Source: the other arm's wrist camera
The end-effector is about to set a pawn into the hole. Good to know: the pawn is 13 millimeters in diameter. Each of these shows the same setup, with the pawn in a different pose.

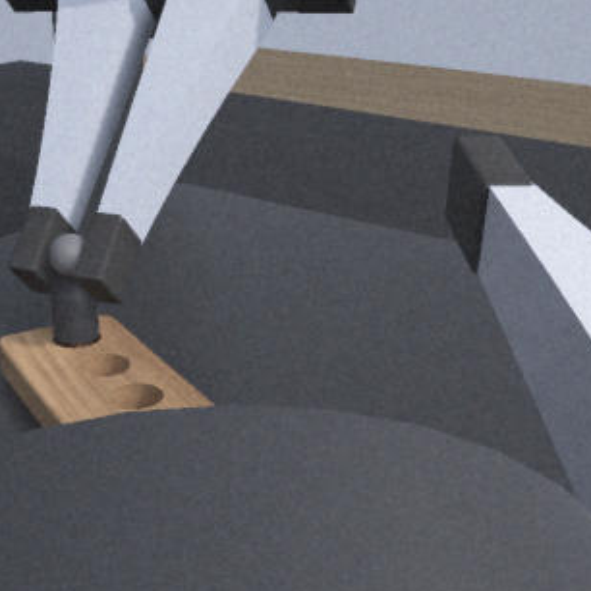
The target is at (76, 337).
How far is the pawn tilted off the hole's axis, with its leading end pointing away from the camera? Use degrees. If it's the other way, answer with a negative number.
0.1
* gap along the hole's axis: 0.7 mm

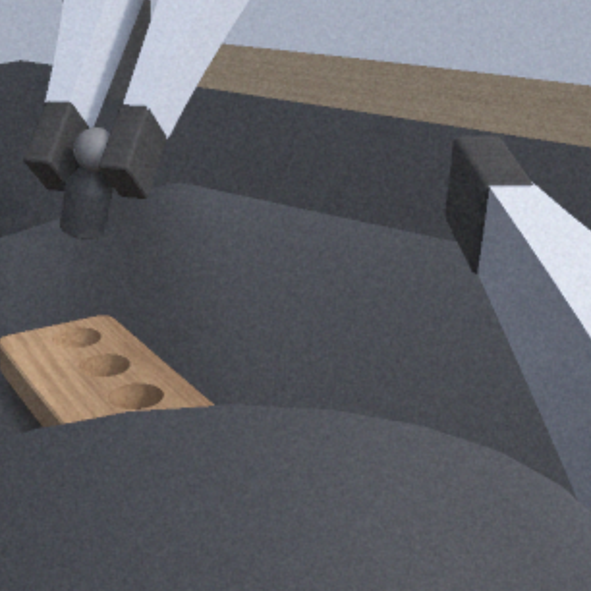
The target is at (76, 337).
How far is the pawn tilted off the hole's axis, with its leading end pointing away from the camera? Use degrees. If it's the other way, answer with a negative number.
8.4
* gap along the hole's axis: 29.3 mm
